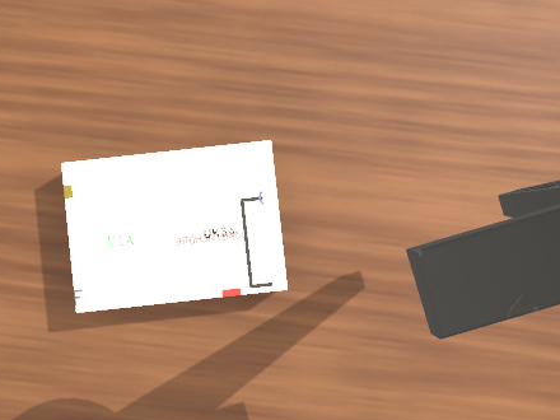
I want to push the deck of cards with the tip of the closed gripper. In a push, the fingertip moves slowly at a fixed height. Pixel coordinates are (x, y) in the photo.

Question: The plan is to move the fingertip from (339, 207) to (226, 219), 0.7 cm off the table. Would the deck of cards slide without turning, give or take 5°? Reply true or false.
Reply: true
